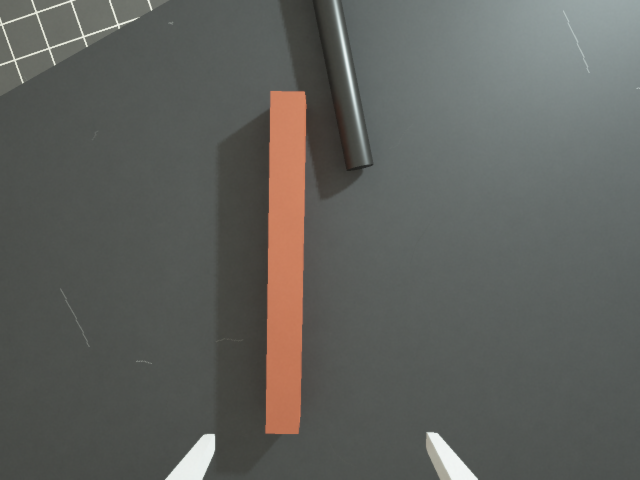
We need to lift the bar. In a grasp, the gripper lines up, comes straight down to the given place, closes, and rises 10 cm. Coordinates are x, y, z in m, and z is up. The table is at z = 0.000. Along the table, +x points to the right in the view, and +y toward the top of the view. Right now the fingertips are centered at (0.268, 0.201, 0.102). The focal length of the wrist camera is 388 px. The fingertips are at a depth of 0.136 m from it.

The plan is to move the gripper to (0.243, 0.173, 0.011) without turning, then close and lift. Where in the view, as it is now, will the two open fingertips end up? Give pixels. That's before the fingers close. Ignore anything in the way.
(215, 399) and (341, 398)

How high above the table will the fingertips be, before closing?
0.011 m

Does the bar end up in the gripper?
Yes.

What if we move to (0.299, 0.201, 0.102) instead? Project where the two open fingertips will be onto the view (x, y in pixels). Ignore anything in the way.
(304, 441) and (515, 439)

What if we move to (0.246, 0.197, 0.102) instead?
(152, 453) and (364, 451)

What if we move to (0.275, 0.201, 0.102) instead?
(236, 441) and (447, 440)

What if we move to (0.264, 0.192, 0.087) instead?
(215, 442) and (404, 440)
